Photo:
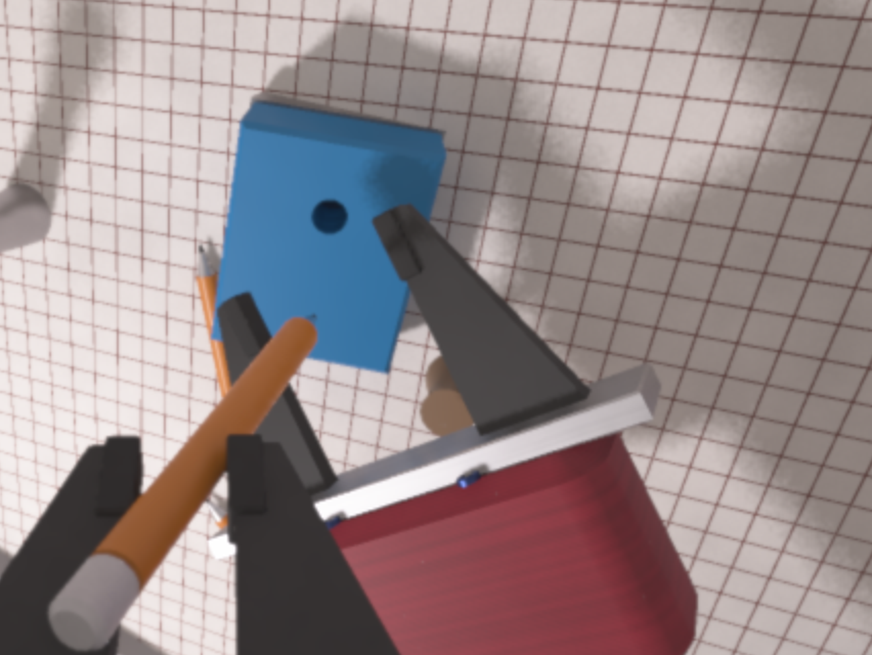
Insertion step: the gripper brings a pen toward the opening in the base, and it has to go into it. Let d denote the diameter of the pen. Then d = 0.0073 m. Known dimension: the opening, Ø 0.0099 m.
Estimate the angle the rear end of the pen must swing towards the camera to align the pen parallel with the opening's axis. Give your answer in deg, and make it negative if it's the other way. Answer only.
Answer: -1
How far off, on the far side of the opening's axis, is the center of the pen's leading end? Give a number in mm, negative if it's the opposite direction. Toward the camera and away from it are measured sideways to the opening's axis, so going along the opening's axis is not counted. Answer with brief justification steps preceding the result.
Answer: Leading end at (314, 315), opening at (329, 217)
Gap along the axis ≈ 63.5 mm
Pushed straight in, it lands at (332, 220)
Its miss has a component of 3.0 px farther from the camera
Scale that way ≈ 3.59 px/mm
Offset = 3.0 / 3.59 = 0.8 mm
Answer: +0.8
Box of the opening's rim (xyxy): [311, 199, 347, 234]
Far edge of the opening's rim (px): (326, 234)
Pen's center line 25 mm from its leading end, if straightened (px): (302, 373)
